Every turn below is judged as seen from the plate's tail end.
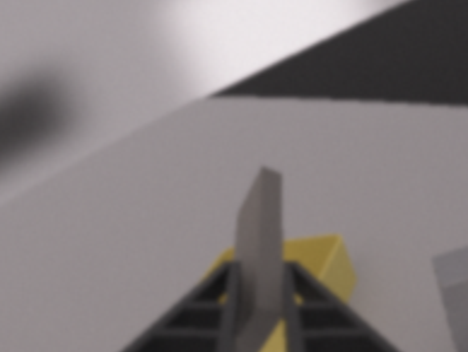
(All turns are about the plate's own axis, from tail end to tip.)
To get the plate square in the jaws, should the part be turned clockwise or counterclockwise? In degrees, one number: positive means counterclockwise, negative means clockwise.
+24
